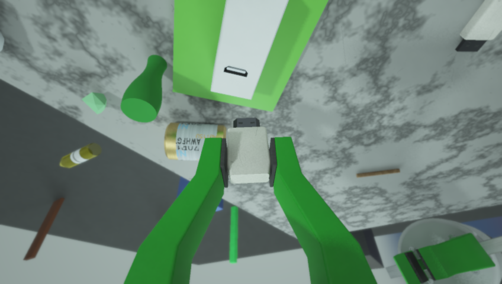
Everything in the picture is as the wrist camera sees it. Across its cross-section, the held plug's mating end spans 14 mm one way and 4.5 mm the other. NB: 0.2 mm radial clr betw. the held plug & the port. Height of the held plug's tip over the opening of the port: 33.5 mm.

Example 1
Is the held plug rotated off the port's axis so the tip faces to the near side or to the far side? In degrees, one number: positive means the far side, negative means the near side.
6
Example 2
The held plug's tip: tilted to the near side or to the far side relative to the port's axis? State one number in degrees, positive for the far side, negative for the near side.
6
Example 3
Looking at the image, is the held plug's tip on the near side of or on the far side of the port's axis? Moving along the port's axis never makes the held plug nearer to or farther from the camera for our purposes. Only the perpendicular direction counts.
far side
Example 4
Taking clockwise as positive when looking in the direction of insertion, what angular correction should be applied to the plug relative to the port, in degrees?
16°
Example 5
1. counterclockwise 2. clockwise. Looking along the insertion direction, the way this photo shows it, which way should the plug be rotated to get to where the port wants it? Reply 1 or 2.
2
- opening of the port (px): (236, 71)
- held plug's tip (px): (246, 120)
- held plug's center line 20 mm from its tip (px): (247, 148)
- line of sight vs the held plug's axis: 40°
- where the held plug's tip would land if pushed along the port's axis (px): (245, 81)
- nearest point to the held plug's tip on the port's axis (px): (234, 110)
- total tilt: 7°
